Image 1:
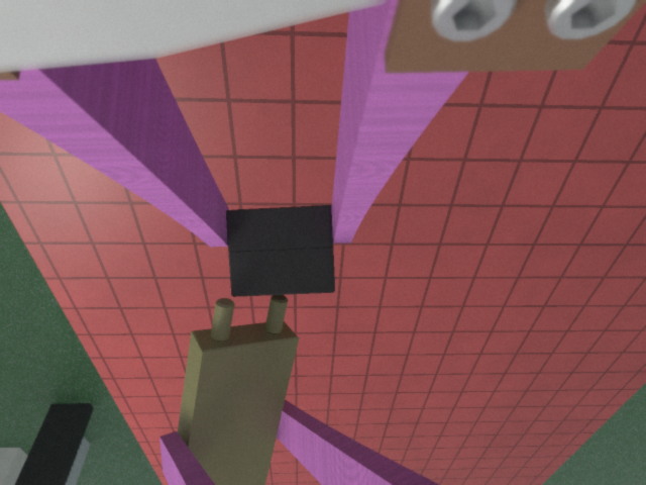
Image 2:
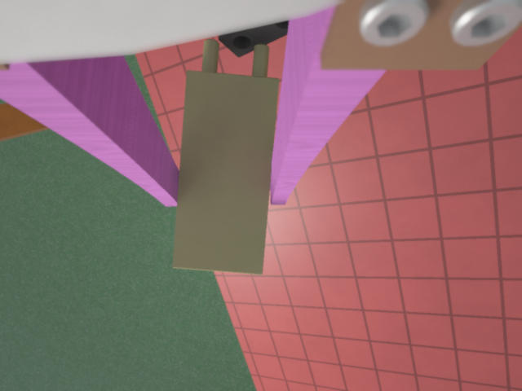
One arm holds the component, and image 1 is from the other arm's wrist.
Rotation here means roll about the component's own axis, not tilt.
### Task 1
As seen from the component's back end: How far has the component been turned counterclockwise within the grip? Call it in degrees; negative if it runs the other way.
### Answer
1
